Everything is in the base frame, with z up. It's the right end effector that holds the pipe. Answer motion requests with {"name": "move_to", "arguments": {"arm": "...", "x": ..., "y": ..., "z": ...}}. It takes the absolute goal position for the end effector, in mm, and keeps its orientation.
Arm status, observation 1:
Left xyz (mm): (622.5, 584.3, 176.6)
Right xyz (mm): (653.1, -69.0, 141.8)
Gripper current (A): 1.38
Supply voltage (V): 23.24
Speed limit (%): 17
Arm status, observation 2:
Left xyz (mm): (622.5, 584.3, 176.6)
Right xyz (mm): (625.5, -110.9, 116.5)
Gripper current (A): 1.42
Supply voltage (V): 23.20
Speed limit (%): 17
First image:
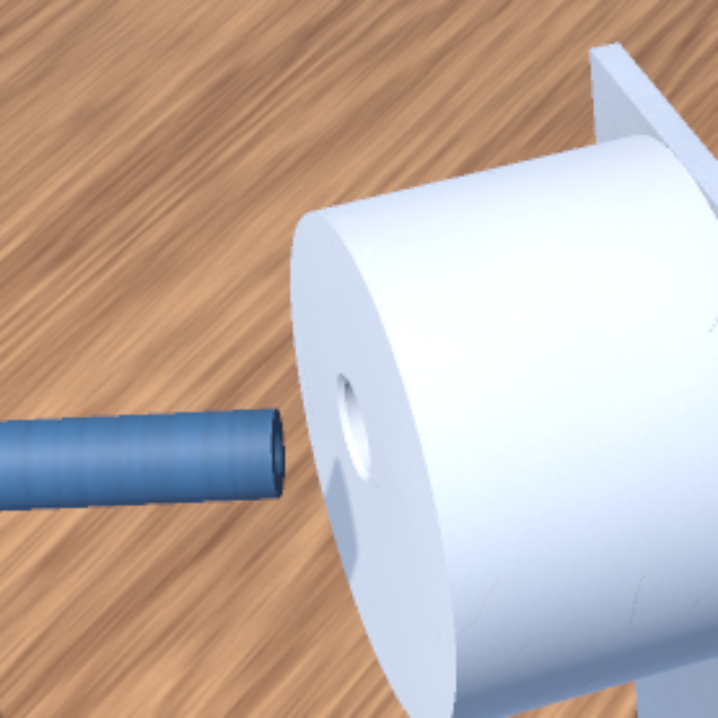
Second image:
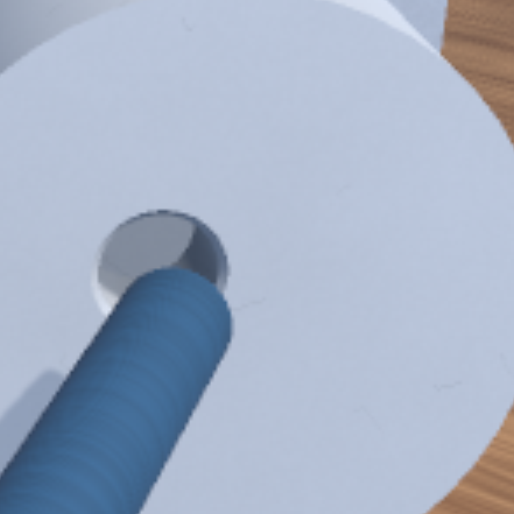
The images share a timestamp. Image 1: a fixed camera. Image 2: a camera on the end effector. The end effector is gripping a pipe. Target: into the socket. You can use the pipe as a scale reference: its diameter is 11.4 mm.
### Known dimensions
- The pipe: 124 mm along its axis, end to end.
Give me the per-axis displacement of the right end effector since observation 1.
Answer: (-27.6, -41.9, -25.3)
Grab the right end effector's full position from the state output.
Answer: (625.5, -110.9, 116.5)
